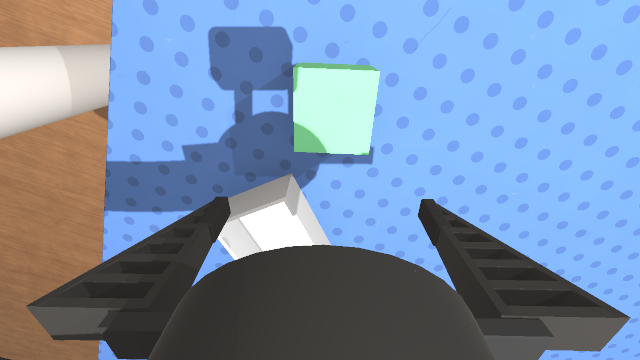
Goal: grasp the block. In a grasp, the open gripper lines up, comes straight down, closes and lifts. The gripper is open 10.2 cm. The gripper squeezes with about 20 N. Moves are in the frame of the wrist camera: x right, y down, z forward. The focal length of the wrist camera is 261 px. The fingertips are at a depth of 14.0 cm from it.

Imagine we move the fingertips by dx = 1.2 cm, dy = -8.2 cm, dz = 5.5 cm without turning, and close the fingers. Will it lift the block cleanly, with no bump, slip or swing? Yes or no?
No

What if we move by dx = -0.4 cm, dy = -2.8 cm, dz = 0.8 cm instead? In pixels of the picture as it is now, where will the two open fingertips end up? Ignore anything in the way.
[228, 154] and [407, 156]

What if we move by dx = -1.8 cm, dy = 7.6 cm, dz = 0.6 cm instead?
[202, 338] and [383, 342]
